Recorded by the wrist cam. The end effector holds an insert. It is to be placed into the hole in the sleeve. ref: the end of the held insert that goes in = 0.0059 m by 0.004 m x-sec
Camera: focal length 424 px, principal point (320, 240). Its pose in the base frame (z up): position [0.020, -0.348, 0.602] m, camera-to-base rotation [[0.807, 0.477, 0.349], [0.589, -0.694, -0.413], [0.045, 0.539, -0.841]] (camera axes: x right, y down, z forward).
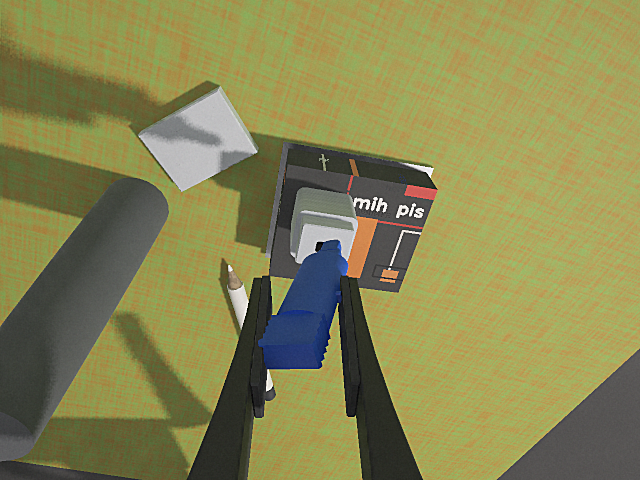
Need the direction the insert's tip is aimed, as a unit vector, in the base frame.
[0.25, 0.09, -0.96]

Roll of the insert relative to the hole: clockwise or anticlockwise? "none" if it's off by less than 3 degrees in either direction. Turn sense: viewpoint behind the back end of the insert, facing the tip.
anticlockwise

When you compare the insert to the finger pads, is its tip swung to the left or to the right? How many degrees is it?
right, 14 degrees

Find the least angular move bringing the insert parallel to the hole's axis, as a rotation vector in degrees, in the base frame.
[-5, 15, 0]

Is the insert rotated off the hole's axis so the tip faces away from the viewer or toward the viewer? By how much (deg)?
away, 6 degrees

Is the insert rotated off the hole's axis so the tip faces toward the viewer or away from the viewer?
away

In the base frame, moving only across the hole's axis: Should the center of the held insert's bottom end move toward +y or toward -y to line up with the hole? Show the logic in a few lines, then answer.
Move to the right ≈ -3.7 mm, along [0.74, 0.67, 0.00]
Move away from the viewer ≈ 9.8 mm, along [0.67, -0.74, 0.00]
y: -3.7 × 0.67 + 9.8 × -0.74 = -9.7 mm
So: -y

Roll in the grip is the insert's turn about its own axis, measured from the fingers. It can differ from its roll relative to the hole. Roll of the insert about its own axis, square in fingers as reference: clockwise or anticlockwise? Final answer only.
anticlockwise

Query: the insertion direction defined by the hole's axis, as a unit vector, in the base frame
[0.00, 0.00, -1.00]

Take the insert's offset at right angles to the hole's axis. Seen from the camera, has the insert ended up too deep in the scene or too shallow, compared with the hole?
Too shallow

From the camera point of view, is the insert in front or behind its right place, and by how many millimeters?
In front, 9.8 mm
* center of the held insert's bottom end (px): (334, 242)
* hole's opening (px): (324, 247)
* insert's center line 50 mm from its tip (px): (296, 337)
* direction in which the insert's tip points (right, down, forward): [0.21, -0.46, 0.86]
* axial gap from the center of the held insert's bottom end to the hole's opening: 12.1 mm
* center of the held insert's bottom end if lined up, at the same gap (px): (326, 266)
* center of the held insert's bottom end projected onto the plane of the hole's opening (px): (331, 224)
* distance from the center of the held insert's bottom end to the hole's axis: 10.5 mm
